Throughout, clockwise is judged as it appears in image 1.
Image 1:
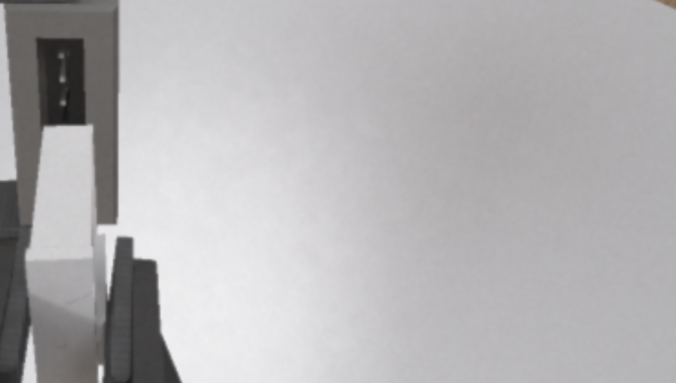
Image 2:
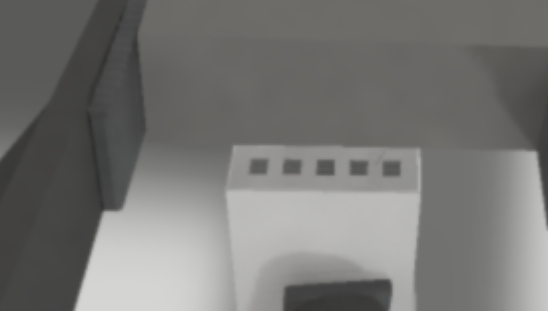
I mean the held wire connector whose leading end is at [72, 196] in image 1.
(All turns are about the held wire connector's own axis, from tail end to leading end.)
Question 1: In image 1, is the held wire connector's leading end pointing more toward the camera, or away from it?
Away

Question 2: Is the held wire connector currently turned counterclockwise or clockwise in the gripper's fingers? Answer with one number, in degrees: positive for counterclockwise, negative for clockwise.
7

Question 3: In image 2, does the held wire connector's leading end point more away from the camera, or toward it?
Toward
